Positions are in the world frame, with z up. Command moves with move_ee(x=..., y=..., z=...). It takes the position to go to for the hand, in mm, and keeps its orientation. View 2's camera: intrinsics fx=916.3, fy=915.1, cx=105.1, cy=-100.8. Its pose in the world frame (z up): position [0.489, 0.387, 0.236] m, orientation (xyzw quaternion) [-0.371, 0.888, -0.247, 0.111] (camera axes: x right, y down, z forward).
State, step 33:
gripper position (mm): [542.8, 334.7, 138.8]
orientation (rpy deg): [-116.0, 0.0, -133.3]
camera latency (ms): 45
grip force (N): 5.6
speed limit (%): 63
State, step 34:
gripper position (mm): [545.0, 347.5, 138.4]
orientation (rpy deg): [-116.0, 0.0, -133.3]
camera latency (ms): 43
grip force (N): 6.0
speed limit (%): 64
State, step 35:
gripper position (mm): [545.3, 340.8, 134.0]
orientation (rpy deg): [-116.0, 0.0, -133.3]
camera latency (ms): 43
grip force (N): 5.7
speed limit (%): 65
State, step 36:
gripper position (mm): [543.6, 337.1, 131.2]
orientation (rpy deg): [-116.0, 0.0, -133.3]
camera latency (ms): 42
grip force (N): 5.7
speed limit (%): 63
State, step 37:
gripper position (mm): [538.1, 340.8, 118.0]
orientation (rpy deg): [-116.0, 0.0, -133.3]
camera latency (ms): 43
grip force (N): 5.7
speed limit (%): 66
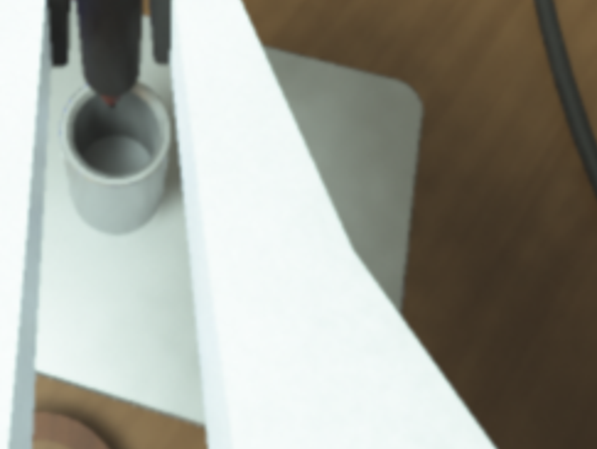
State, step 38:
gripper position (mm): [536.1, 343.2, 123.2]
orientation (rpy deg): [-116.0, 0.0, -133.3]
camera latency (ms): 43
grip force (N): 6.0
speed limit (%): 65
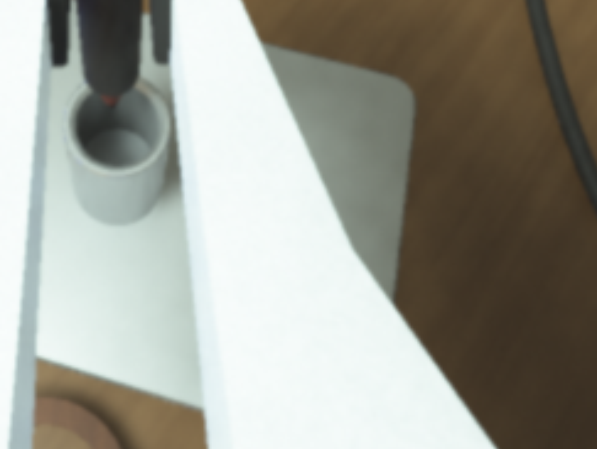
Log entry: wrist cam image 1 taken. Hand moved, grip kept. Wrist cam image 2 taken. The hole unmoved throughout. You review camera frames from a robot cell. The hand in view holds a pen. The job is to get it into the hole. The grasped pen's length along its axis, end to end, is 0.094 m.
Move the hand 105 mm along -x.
move_ee(x=431.1, y=343.2, z=123.2)
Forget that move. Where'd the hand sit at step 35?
[545.3, 340.8, 134.0]
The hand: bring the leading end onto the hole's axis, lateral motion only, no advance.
move_ee(x=534.4, y=343.6, z=123.2)
